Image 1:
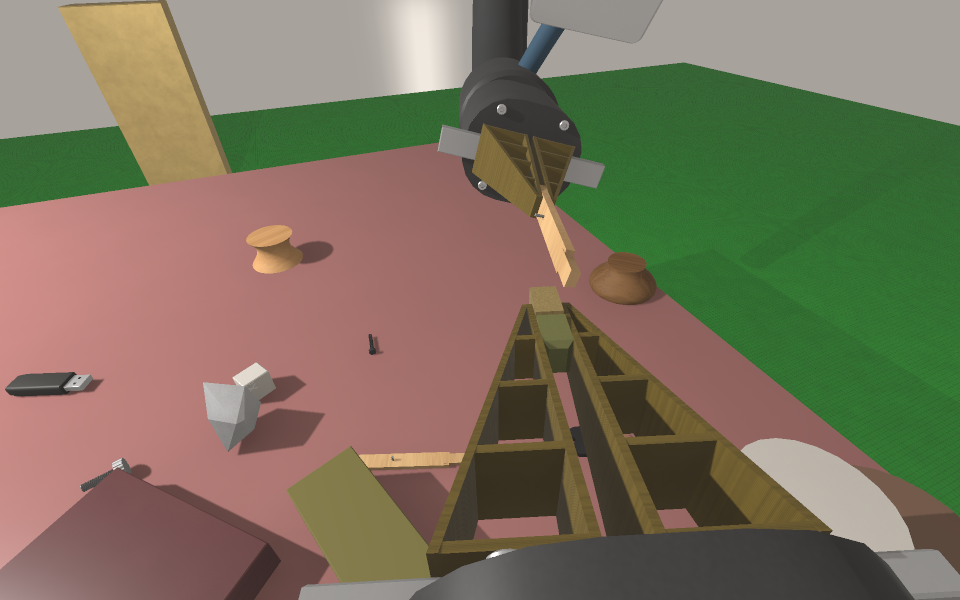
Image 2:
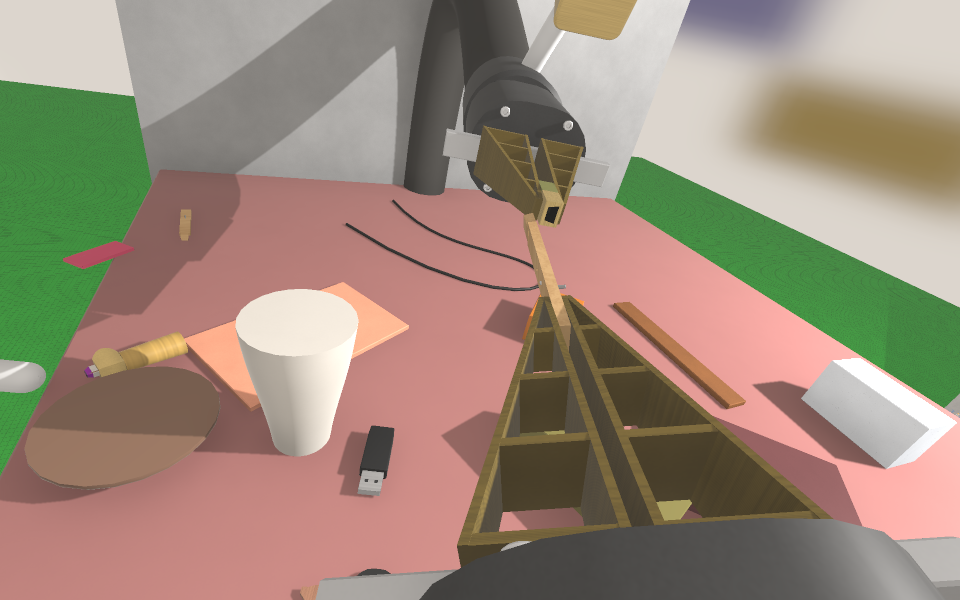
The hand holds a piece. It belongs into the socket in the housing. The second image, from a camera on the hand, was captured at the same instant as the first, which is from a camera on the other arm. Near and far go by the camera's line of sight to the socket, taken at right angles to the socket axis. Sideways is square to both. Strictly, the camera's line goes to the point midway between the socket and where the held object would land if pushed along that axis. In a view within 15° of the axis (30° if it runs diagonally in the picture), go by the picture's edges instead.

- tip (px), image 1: (572, 279)
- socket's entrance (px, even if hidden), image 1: (541, 302)
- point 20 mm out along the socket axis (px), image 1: (531, 266)
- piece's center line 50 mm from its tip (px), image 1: (545, 212)
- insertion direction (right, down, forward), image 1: [0.04, 0.57, -0.82]
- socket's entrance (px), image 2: (551, 214)
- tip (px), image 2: (528, 220)
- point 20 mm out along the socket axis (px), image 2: (560, 237)
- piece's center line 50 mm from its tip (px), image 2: (551, 297)
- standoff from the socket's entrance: 10.7 mm
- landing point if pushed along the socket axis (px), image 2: (524, 209)
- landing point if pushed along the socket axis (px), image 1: (581, 300)
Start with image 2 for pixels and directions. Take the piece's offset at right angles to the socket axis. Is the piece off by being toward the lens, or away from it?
Toward the lens, 6.4 mm.
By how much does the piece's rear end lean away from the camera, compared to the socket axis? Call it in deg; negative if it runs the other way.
0.0
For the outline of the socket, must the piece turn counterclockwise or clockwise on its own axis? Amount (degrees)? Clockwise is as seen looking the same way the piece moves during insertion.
clockwise, 15.4°
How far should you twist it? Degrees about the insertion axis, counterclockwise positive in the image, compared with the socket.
-15.4
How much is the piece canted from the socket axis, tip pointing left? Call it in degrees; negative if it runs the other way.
0.0
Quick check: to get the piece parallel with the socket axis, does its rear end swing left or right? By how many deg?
0.0°
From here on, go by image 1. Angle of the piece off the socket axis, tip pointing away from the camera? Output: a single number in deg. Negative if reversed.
0.0
